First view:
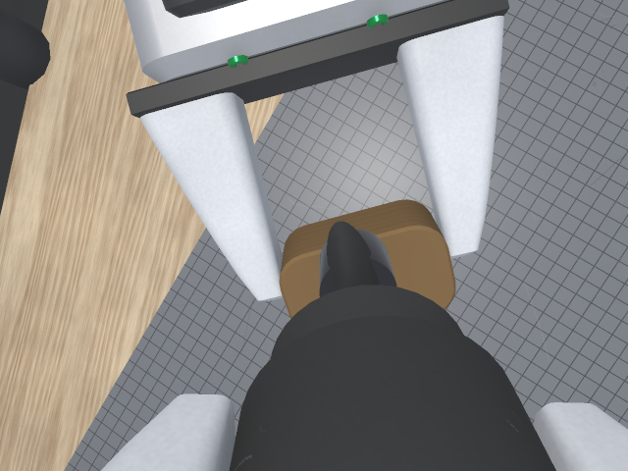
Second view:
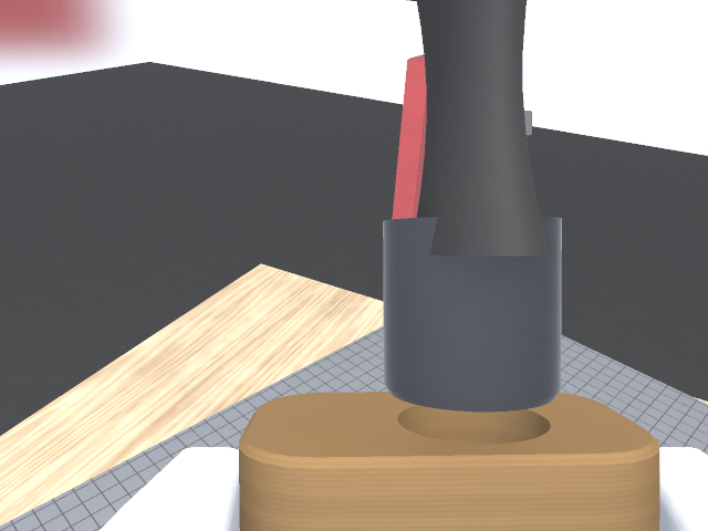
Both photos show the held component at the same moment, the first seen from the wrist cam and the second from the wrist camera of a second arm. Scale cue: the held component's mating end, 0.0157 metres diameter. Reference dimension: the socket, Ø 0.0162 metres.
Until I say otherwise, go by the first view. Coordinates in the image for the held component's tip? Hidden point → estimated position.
[353, 259]
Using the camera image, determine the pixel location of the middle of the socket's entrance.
[353, 287]
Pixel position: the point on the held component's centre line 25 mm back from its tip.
[361, 318]
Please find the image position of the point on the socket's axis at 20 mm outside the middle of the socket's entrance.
[359, 333]
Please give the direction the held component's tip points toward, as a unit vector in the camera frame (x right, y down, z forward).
[0.01, -0.39, 0.92]
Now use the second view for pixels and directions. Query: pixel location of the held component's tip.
[470, 389]
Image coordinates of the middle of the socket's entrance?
[472, 419]
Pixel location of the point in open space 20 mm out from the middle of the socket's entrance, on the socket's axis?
[471, 234]
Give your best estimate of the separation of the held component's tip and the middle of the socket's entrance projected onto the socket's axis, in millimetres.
6 mm
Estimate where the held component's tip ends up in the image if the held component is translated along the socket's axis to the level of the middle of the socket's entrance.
[470, 451]
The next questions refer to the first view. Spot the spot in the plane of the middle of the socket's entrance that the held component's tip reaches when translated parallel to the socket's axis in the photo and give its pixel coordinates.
[352, 249]
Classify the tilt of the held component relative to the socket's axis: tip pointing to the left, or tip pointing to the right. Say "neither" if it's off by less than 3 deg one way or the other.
neither
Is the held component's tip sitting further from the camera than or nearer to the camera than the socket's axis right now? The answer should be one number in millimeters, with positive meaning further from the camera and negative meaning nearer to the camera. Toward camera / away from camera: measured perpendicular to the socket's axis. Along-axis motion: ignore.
-10
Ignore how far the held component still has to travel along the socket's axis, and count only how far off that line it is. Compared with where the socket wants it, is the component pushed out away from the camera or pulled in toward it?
Pulled in
